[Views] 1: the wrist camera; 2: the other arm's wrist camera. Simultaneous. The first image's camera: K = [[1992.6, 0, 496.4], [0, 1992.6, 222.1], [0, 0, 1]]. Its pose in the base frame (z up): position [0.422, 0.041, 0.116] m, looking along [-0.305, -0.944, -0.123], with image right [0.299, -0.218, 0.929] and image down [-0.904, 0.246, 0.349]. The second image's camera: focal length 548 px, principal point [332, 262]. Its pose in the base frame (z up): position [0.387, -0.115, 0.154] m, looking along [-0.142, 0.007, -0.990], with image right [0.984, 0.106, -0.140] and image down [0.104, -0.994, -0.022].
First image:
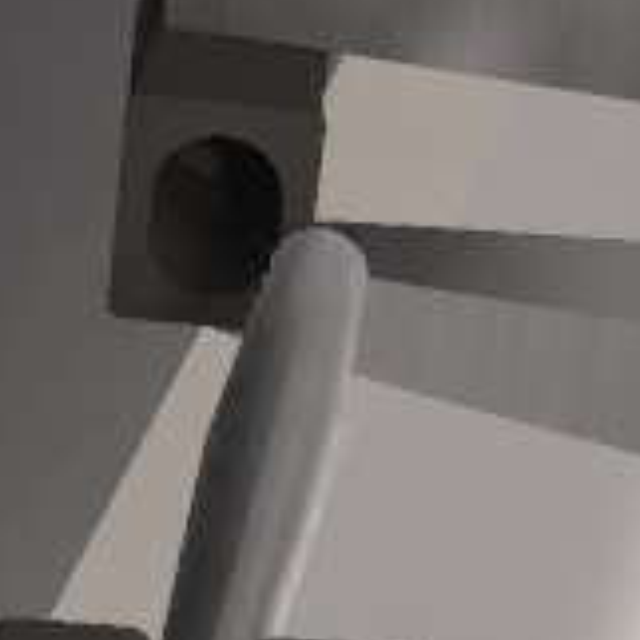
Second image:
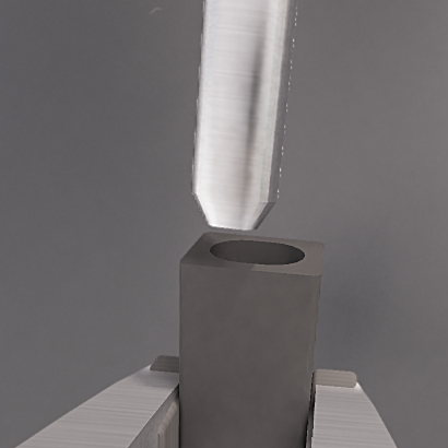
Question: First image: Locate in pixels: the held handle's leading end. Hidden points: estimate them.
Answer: [317, 280]
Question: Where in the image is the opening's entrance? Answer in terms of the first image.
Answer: [215, 217]
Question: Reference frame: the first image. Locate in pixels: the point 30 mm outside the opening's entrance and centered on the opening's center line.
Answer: [203, 347]
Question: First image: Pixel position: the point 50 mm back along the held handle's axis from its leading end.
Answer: [248, 532]
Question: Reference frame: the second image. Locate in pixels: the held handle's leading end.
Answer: [232, 225]
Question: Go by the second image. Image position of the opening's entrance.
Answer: [257, 251]
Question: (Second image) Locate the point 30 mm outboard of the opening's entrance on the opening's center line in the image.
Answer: [268, 42]
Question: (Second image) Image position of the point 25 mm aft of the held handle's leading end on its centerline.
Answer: [248, 27]
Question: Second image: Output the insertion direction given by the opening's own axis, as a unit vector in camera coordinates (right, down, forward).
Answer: [-0.09, 0.94, 0.32]
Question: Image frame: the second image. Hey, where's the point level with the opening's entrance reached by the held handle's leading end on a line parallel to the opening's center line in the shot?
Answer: [230, 269]
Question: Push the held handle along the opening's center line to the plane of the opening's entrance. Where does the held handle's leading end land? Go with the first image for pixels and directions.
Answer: [316, 255]
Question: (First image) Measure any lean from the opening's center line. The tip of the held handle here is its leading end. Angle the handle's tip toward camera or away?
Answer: toward
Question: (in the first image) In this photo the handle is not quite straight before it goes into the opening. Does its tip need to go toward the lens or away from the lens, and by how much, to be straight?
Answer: Toward the lens, 2°
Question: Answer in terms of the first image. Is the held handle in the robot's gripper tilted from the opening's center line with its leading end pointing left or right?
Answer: right
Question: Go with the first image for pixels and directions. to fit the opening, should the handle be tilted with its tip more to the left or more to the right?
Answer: left
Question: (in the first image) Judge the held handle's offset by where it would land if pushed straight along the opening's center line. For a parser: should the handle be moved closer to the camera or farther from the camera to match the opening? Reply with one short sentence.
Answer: It should be moved closer to the camera.
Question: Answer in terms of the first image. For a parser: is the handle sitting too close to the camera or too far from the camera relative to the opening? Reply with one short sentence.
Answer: It is too far from the camera.
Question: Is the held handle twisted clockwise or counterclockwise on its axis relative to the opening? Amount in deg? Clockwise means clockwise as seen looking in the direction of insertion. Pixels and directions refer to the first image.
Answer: clockwise, 5°
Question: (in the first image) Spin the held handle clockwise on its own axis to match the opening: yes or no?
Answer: no
